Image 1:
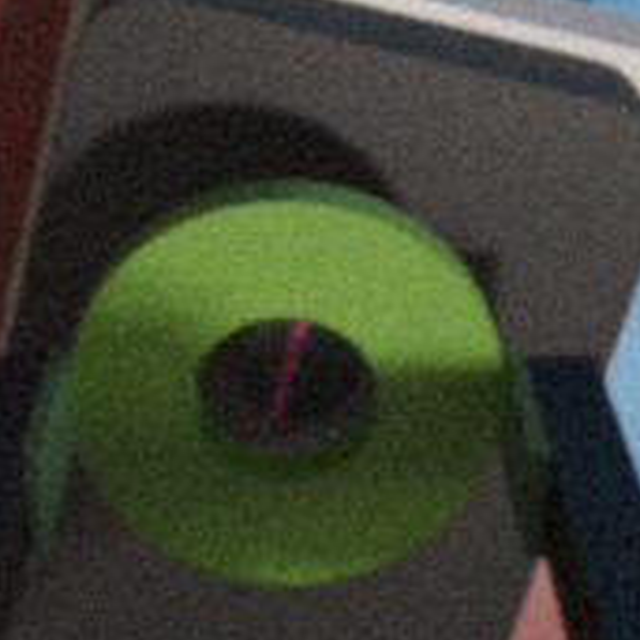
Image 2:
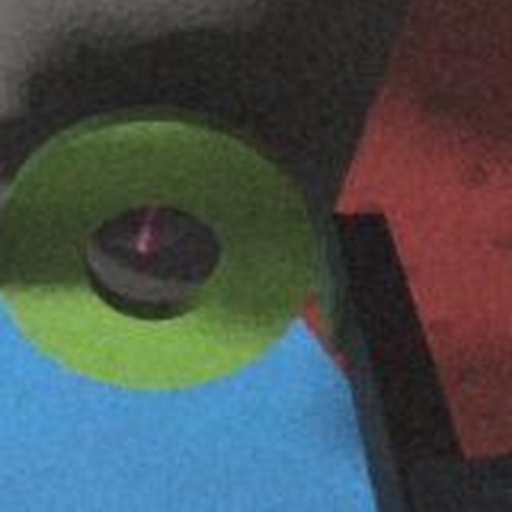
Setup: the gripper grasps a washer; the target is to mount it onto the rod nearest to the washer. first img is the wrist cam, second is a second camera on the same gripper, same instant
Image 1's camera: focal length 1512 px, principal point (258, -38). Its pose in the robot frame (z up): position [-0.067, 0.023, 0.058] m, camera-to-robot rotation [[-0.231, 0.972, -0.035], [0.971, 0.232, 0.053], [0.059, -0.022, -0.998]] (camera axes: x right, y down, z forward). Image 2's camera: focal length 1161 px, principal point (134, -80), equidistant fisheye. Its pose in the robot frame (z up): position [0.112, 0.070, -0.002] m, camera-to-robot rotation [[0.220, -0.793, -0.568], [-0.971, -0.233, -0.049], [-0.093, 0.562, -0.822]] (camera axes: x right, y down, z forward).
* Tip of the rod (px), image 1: (298, 366)
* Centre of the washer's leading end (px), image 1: (285, 373)
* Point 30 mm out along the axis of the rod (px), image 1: (300, 528)
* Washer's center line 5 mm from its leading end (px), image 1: (285, 398)
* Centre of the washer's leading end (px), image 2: (154, 246)
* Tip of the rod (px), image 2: (144, 211)
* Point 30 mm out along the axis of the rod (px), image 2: (142, 320)
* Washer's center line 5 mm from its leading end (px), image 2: (154, 263)
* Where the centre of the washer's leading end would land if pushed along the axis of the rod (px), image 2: (154, 226)
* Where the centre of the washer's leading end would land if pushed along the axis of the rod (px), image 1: (285, 346)
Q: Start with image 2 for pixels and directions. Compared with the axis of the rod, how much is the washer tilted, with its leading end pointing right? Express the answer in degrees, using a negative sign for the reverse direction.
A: 0
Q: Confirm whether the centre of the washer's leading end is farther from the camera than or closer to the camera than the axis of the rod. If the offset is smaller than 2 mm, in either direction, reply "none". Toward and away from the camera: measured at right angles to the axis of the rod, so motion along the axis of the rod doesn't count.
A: Farther
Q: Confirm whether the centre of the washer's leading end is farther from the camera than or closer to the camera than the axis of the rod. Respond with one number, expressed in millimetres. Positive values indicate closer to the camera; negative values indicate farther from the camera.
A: -2.8
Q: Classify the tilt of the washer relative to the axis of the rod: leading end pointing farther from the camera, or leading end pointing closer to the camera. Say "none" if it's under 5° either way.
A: none
